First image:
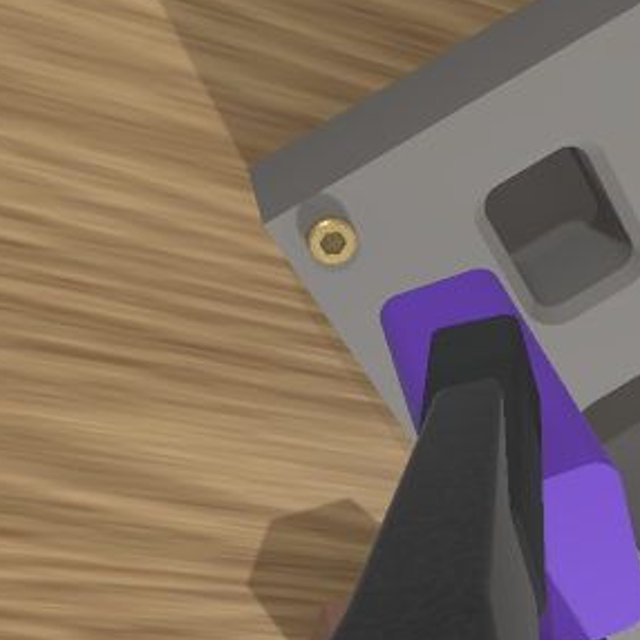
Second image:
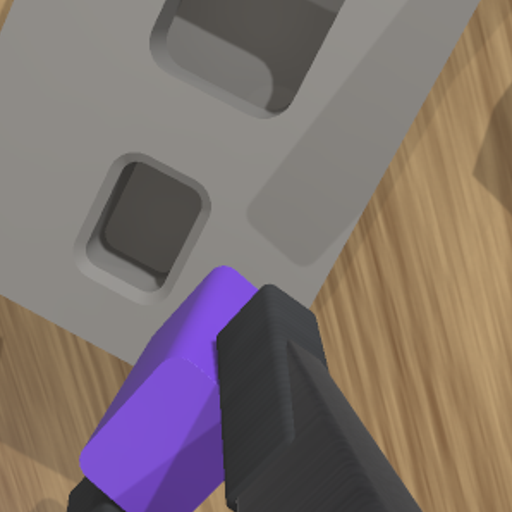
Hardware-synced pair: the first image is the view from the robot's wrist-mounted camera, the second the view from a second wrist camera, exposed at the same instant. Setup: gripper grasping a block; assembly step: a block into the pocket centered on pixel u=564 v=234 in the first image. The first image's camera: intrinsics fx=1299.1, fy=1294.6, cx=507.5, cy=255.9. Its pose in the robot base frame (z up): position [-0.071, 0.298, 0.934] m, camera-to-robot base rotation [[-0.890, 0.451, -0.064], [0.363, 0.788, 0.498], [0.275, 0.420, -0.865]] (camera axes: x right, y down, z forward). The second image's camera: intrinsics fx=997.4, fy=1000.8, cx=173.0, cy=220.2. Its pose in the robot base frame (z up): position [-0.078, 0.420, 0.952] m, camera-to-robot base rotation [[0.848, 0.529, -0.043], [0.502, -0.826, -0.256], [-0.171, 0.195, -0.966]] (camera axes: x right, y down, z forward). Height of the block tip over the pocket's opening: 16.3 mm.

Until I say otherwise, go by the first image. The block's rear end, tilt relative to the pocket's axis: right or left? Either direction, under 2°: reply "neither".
neither
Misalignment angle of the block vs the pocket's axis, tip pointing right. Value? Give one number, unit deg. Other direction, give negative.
+1
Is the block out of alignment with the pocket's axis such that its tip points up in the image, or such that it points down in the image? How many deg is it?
1° down
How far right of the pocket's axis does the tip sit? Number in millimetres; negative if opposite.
-18
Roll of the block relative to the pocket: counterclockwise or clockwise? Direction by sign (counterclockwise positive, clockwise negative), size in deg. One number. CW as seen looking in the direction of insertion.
-14
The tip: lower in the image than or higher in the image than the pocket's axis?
Lower
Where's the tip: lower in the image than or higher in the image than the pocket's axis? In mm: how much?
5 mm lower
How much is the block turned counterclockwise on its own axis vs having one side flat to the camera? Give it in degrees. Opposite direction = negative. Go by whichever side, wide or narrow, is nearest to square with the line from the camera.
-8
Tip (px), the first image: (455, 353)
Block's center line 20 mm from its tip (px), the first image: (504, 454)
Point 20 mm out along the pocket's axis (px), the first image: (623, 310)
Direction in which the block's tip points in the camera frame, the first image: [-0.27, -0.41, 0.87]
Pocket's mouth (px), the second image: (140, 229)
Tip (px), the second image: (216, 334)
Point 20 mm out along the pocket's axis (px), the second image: (111, 259)
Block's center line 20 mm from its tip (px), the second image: (194, 387)
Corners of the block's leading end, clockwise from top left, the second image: (222, 258), (293, 320), (210, 408), (141, 348)
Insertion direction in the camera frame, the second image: [0.17, -0.20, 0.97]
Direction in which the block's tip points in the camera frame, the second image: [0.18, -0.21, 0.96]
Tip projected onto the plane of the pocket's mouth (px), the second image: (229, 303)
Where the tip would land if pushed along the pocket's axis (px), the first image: (422, 286)
